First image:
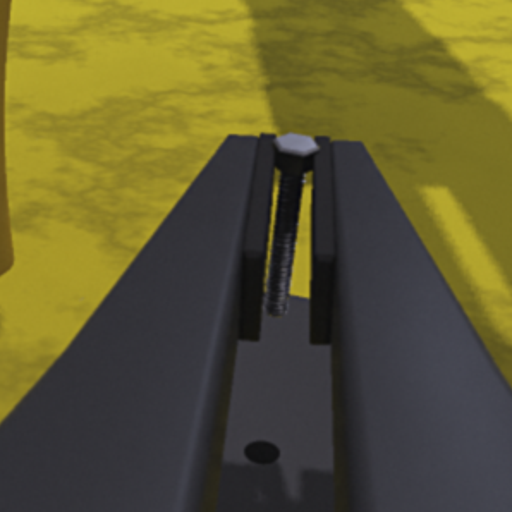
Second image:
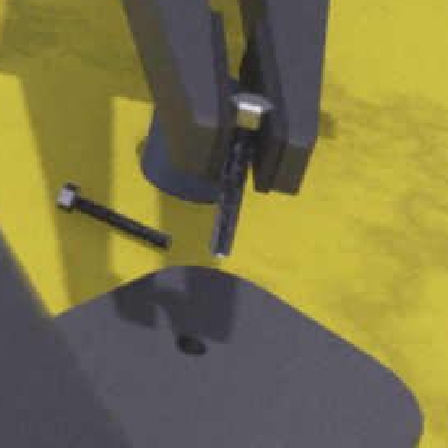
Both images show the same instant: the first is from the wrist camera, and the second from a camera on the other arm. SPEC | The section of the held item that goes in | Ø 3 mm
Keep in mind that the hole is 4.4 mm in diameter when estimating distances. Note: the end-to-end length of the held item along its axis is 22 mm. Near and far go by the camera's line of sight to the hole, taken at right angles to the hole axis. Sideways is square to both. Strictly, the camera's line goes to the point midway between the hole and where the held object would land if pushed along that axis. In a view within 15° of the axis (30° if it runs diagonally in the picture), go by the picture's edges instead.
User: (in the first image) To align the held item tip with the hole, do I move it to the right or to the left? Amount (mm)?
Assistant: 0.1 mm left
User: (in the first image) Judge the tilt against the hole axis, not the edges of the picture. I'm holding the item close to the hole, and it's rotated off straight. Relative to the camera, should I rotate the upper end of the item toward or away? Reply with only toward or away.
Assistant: away
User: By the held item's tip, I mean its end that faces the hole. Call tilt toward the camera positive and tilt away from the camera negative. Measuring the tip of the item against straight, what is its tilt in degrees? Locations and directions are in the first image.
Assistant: -3°
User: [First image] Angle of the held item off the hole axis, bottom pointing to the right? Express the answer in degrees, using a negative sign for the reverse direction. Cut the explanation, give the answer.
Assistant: -2
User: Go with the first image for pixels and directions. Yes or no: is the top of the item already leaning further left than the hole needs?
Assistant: no
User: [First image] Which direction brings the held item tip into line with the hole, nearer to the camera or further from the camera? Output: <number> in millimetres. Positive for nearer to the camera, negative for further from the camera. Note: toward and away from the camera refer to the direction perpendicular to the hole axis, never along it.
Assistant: 3.1
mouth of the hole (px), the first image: (262, 452)
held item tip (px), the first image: (274, 310)
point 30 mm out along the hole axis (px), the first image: (281, 225)
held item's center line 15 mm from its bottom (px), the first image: (289, 198)
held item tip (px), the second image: (219, 252)
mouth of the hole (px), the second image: (190, 346)
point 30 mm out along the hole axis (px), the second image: (241, 159)
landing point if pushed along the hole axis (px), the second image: (190, 359)
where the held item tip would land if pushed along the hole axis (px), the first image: (264, 436)
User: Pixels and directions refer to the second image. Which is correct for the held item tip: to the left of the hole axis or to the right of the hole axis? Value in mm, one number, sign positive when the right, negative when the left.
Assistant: 0.5
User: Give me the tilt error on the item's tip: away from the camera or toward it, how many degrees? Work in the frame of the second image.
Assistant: Toward the camera, 3°
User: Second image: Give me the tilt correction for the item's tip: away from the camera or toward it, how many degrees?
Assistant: Away from the camera, 3°
